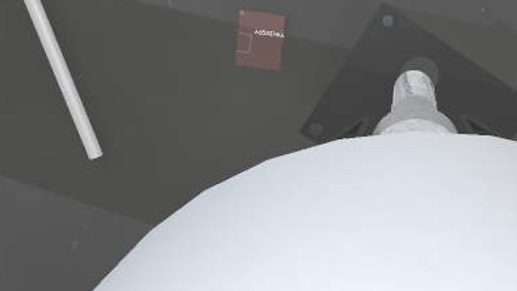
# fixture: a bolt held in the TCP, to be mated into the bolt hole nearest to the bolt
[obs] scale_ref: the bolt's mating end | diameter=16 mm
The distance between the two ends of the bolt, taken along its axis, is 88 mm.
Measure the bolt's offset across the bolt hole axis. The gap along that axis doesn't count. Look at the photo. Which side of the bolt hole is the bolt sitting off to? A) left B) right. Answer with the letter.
A
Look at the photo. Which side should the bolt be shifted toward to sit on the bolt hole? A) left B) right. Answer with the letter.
B
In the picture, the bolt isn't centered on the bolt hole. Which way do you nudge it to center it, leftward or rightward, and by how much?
Rightward, 3.2 mm
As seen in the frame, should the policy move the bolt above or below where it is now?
Above
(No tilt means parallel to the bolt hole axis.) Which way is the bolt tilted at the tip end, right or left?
Right
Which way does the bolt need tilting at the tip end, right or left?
Left
